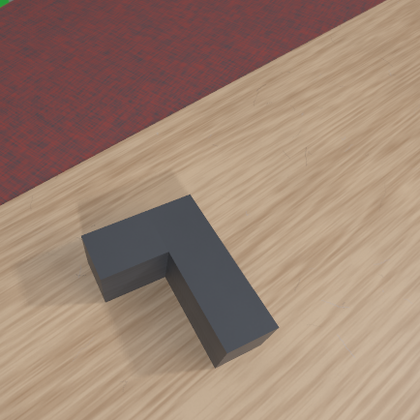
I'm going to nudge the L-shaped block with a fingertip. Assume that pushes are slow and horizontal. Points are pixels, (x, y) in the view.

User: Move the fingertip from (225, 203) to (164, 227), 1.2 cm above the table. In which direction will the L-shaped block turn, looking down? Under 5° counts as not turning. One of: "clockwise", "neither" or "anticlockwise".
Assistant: anticlockwise
